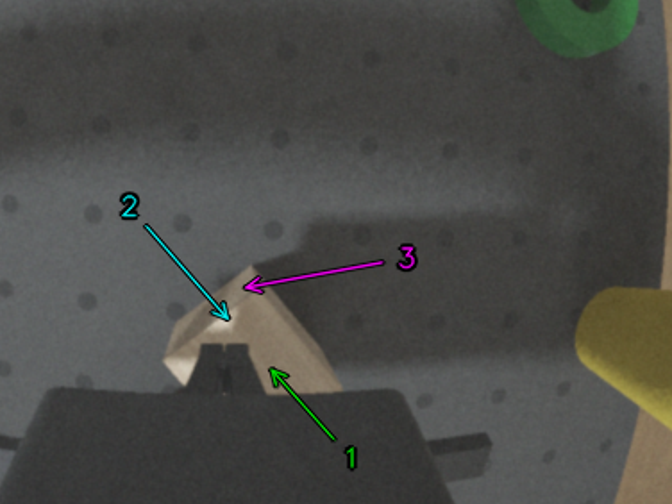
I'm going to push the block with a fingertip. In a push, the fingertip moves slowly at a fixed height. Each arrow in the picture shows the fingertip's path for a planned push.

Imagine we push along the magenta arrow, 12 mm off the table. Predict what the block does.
It slides, and turns counterclockwise by about 40° (seen from above).
